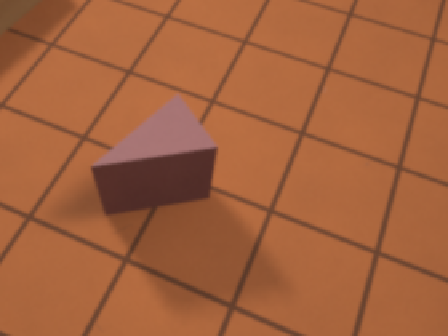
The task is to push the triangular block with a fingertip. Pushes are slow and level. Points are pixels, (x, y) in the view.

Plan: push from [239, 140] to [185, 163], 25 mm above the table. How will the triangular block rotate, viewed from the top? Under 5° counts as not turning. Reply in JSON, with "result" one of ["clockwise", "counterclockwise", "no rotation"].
{"result": "clockwise"}
